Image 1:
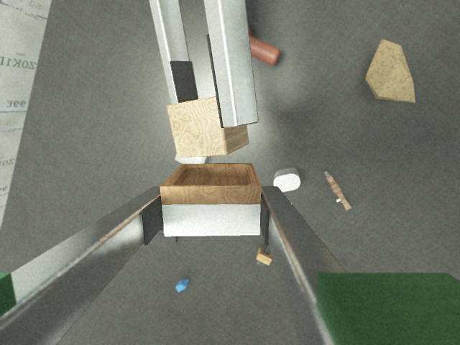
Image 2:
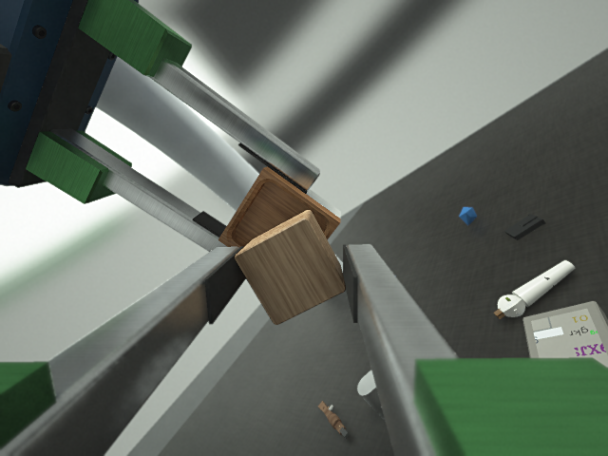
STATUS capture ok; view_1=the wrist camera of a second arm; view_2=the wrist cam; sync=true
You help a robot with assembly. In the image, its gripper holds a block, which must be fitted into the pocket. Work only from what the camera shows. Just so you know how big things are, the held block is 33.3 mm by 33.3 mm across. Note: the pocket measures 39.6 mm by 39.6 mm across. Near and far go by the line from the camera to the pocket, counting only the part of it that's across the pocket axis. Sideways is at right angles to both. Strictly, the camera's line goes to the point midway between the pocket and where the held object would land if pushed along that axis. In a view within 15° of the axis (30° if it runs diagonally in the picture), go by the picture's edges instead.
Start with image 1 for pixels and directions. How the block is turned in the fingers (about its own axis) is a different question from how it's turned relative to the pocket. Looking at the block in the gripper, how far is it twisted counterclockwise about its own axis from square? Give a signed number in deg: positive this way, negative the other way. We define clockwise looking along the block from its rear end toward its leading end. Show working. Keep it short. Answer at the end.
Across its leading end, its midline runs from [193, 151] to [239, 148]
Square in the fingers, that would run from [202, 149] to [230, 151]
So it's rolled about 27° counterclockwise
Answer: 27

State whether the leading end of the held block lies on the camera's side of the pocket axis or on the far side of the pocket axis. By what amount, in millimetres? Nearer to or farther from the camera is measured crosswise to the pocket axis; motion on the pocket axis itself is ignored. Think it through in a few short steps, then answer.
Image 1: leading end at [215, 150], pocket at [214, 172]
Image 2: leading end at [296, 254], pocket at [277, 232]
Let g be the gap along the axis, d the offset away from image 1's camera, and s the offset to the right in image 1
s ≈ 0.7 mm
In image 1 it looks 13.6 mm out along the axis: 0.96 g + 0.27 d = 13.6
In image 2 it looks 14.0 mm across the axis (right is positive): 0.99 d + 0.12 s = 14.0
Solving: g = 10.2 mm, d = 14.1 mm
Answer: Far side, 14.1 mm

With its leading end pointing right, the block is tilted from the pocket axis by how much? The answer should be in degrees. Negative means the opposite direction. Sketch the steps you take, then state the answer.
Leading end at [215, 150]
20 mm back along its center line: [209, 117]
If it were straight, that would be at [214, 116]
The difference has a component of 4.8 px left
At about 1.71 px/mm, that's 4.8 / 1.71 = 2.8 mm
Its rear end leans asin(2.8 / 20) = 8° that way, so its leading end points right
Answer: 8

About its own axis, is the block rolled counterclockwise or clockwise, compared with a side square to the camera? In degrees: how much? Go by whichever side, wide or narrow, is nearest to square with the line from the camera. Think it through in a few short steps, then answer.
Across its leading end, its midline runs from [193, 151] to [239, 148]
Square to the camera, that would run from [189, 154] to [241, 146]
So it's rolled about 32° clockwise
Answer: Clockwise, 32°

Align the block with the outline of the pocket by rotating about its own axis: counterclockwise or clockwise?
Counterclockwise

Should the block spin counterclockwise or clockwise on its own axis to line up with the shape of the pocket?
Counterclockwise

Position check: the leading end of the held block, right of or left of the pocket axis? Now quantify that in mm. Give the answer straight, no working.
Right, 0.7 mm
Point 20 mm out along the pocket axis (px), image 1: [213, 137]
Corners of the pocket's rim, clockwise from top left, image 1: [186, 164], [247, 164], [252, 183], [169, 184]
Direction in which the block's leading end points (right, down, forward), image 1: [0.14, 0.95, 0.27]
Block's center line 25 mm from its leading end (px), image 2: [291, 270]
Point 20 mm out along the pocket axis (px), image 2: [267, 244]
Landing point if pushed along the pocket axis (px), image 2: [299, 246]
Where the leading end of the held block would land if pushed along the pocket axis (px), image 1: [215, 166]
